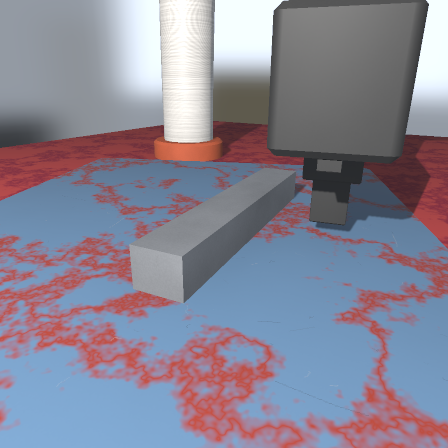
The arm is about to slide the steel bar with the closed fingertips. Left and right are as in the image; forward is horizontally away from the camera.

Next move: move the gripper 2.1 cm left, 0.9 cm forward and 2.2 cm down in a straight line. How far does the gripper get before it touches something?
About 1.6 cm
